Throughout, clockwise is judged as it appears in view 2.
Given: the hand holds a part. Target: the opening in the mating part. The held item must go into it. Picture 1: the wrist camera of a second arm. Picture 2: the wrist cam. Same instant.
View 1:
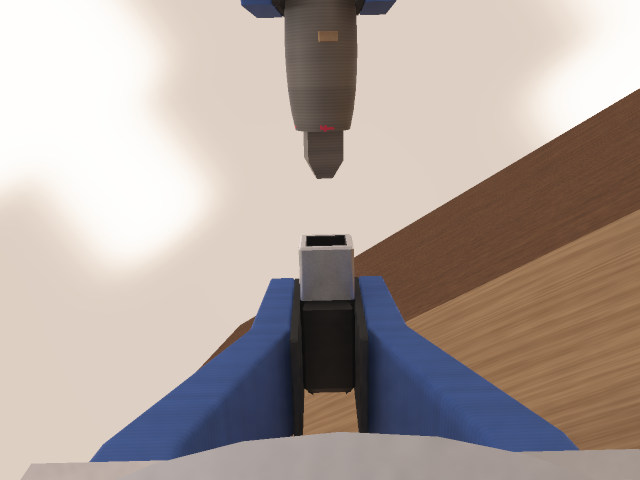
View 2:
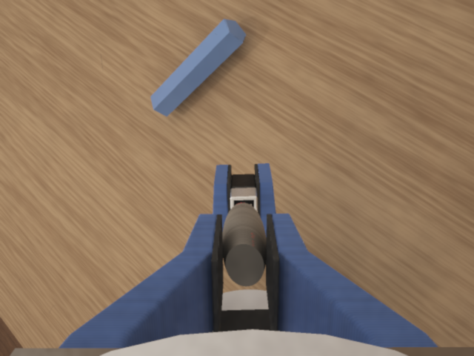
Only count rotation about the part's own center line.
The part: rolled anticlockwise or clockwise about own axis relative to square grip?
anticlockwise
